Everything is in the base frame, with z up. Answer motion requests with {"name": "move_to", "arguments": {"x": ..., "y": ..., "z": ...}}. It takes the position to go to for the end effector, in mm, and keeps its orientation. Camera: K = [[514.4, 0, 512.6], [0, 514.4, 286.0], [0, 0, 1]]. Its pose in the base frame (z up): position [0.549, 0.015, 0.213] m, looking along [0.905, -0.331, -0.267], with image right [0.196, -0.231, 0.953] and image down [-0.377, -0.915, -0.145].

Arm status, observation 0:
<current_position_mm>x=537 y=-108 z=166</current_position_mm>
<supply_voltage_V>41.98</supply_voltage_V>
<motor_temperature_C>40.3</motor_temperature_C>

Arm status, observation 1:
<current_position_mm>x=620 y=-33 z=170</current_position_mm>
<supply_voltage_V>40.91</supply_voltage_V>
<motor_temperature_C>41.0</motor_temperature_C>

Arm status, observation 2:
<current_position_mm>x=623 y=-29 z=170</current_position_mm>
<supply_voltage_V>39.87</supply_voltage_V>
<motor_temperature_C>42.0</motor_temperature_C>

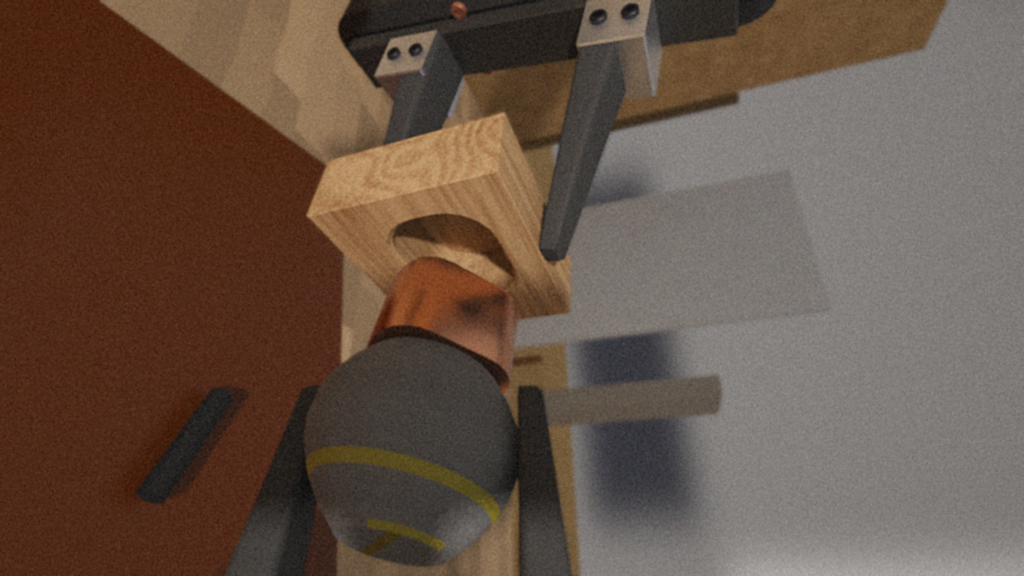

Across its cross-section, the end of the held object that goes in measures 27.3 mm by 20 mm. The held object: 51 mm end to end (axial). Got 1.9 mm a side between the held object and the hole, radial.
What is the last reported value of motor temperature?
42.0 C
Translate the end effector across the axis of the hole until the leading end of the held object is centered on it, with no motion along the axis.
{"name": "move_to", "arguments": {"x": 624, "y": -30, "z": 168}}
